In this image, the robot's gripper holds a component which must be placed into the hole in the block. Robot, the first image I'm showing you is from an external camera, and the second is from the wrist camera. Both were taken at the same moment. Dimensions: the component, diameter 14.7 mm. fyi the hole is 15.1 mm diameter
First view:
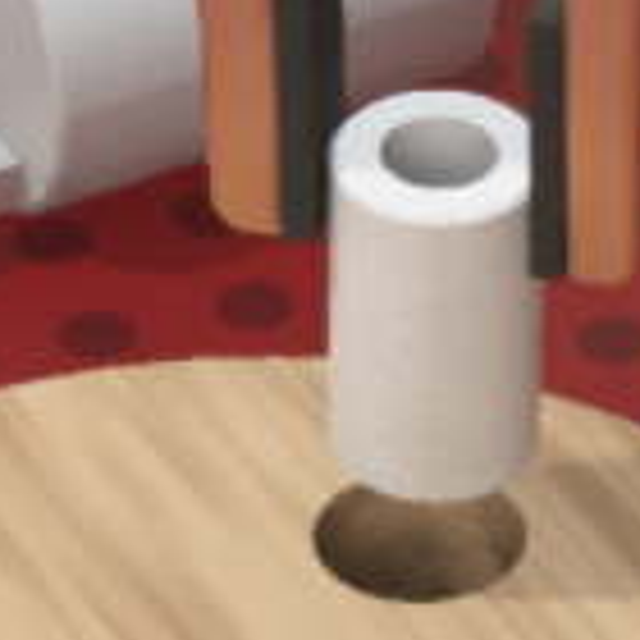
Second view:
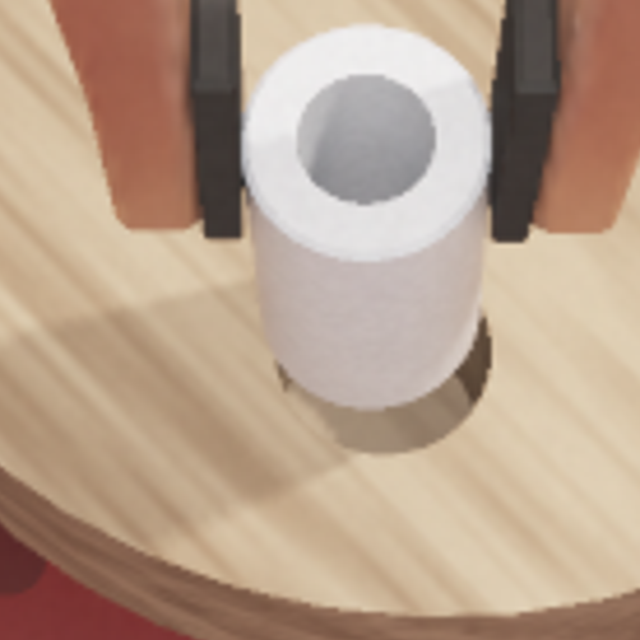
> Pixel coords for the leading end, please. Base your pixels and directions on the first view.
(434, 433)
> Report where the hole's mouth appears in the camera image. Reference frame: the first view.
(419, 536)
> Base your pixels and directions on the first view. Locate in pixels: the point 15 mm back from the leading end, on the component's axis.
(437, 267)
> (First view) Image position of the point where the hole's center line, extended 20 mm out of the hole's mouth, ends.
(416, 309)
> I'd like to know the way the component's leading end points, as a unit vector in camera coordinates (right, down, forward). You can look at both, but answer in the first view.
[-0.10, 0.74, 0.66]
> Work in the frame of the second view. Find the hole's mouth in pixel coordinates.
(383, 350)
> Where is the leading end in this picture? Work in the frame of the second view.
(370, 303)
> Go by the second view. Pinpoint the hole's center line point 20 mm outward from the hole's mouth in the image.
(392, 243)
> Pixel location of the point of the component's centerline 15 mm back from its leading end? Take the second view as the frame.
(367, 210)
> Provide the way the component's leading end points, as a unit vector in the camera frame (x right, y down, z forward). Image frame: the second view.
[0.01, 0.23, 0.97]
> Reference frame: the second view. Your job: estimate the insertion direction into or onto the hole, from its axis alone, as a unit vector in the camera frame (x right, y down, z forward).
[-0.03, 0.20, 0.98]
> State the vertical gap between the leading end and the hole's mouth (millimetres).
9.3
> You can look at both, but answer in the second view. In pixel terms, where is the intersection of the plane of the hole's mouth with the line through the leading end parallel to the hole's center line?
(366, 350)
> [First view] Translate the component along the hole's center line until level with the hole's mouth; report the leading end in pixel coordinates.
(435, 538)
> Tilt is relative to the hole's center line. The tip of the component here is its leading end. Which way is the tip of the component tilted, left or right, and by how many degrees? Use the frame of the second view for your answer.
Right, 2.1 degrees
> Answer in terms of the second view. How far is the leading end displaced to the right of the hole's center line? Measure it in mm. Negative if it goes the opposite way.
-1.2
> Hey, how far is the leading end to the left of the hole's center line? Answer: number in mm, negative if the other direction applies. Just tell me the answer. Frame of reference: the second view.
1.2
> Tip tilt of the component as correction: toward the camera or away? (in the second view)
As correction, the tip should be tilted 1.7° away from the camera.
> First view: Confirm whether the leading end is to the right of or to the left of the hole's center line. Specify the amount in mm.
1.1 mm right
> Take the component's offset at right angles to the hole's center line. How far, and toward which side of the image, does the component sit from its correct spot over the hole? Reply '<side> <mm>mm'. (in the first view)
right 1.1mm
